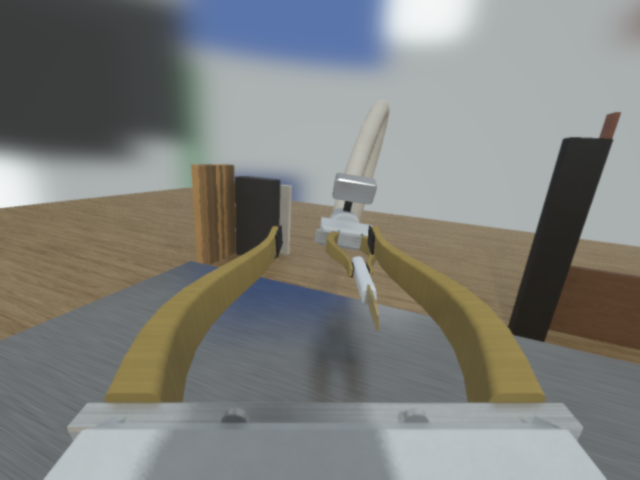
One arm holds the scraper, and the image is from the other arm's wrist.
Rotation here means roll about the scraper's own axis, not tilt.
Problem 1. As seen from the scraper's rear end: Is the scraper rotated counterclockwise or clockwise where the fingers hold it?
clockwise
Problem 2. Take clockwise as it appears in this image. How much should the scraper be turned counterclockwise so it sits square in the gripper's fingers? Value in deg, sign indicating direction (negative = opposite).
-16
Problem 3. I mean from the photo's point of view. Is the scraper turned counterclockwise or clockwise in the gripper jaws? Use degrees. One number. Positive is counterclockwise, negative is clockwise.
16
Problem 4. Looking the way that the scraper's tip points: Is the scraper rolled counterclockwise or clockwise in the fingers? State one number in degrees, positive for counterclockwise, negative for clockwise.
-16
